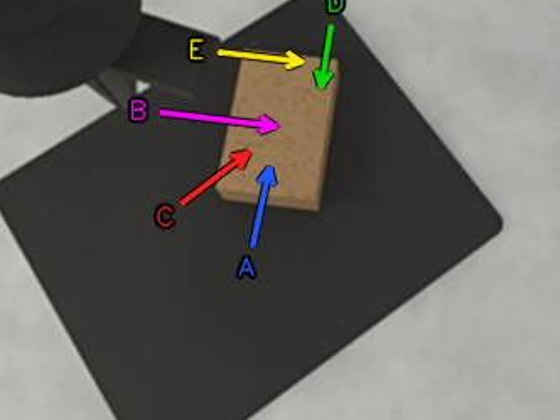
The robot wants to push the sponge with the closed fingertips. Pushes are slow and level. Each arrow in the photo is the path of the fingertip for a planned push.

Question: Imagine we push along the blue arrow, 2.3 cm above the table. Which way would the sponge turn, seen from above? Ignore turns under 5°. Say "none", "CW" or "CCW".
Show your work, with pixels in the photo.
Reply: The push goes from [252, 244] to [269, 168].
In the photo, it goes mostly up.
The center of mass is at [280, 129]. Projected to the push's height, it's at [279, 124].
The push's line passes through the center of mass.
Pushing up, through the center of mass, slides it with almost no turn.
Answer: none
